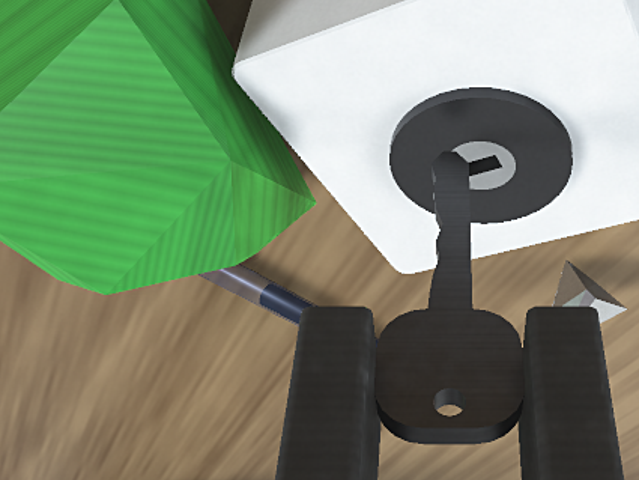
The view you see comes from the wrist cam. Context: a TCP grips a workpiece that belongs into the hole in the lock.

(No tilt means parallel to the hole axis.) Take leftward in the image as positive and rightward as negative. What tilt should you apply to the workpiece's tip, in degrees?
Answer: -3°
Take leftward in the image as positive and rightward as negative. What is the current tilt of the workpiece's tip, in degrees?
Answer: 3°
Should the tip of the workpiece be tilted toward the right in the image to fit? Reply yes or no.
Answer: yes
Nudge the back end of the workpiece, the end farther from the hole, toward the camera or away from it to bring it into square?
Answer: Away from it
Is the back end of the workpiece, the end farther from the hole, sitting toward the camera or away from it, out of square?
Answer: Toward the camera
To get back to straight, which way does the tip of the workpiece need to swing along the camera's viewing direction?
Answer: Toward the camera
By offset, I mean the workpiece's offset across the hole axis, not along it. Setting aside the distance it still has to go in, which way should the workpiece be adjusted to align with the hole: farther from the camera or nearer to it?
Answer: Farther
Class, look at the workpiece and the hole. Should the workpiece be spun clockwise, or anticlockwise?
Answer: anticlockwise
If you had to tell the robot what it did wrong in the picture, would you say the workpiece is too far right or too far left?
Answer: I'd say it's too far left.
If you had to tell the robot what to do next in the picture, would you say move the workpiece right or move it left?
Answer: I'd say move it right.
